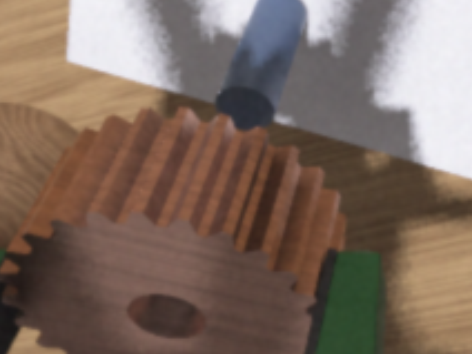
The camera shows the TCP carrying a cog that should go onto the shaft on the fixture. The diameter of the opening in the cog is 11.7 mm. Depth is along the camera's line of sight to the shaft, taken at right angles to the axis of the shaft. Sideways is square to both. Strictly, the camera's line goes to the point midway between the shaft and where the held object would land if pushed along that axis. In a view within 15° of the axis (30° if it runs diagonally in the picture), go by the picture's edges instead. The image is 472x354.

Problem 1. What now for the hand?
It's lined up and straight, so push it straight on.

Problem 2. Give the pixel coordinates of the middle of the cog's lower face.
[205, 212]

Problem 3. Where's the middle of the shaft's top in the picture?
[242, 115]

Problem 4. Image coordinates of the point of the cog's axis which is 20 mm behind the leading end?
[170, 308]

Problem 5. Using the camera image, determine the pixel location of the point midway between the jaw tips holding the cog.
[182, 265]

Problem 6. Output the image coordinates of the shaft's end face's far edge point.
[237, 128]

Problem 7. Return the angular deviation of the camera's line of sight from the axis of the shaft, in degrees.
45°

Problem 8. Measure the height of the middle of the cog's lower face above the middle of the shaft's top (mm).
25.2 mm

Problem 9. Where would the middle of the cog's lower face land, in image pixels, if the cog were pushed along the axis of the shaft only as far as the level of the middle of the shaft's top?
[242, 115]

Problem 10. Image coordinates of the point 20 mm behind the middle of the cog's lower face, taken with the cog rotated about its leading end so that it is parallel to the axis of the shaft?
[170, 308]

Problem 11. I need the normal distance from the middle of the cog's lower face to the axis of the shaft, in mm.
0.1 mm
